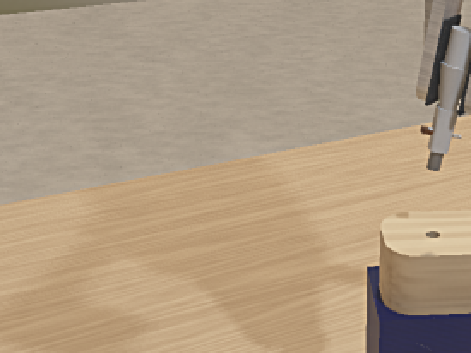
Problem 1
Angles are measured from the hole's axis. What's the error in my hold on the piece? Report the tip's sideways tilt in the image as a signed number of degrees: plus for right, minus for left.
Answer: -10°
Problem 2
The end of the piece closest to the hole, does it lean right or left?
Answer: It leans left.
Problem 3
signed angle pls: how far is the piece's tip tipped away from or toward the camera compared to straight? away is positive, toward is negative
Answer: -9°
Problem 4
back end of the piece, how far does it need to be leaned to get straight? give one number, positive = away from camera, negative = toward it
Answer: -9°
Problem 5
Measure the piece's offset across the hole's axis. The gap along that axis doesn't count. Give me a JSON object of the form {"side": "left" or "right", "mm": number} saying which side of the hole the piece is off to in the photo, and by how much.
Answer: {"side": "left", "mm": 1.1}
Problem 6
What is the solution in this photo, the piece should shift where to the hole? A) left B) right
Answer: B
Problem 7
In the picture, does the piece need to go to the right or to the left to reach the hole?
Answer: It needs to go to the right.
